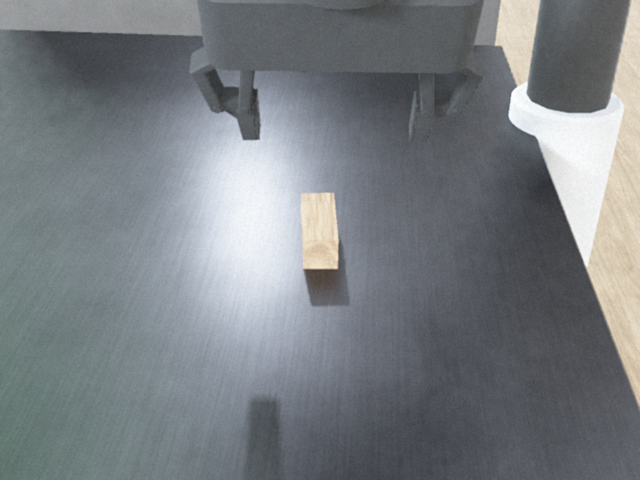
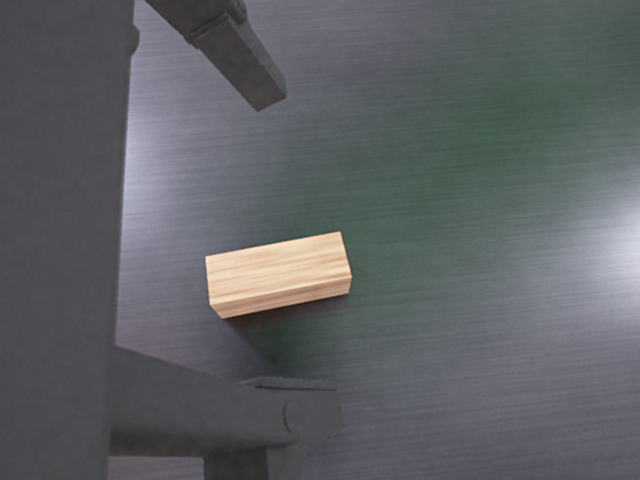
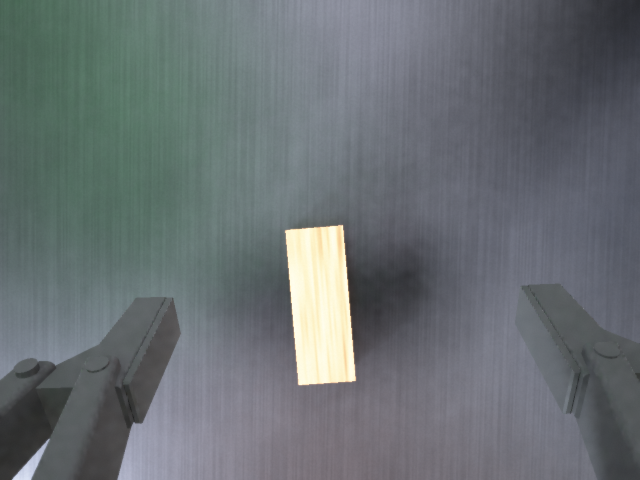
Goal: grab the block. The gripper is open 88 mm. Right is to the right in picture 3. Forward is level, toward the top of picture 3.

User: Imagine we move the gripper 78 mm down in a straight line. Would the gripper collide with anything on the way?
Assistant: Yes
